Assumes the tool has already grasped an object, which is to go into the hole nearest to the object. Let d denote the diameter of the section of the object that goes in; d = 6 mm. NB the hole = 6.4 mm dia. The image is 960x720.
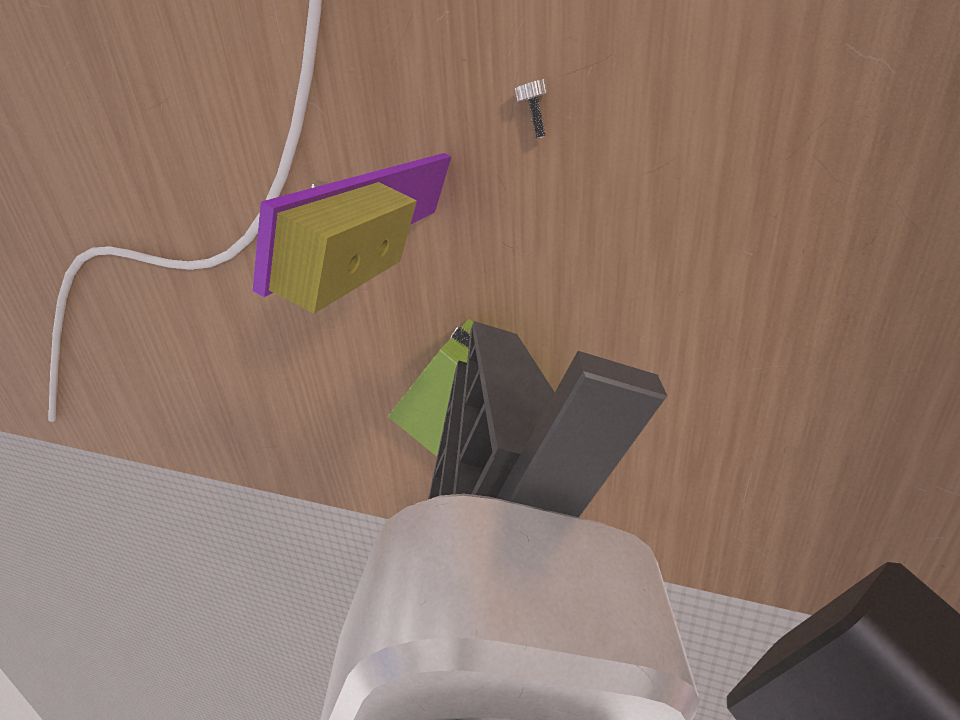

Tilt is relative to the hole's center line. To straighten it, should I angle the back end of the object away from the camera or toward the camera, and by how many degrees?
Toward the camera, 7 degrees

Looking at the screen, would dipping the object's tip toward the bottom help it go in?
Yes

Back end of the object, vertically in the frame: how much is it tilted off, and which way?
8°, down

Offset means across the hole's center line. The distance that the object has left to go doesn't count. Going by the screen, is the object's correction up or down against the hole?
The correction is up on the screen.

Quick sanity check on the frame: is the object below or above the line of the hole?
Below

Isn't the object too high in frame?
No

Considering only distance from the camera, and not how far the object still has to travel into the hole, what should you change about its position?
Move it closer to the camera

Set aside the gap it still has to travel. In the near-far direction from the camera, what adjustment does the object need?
Move it nearer the camera.
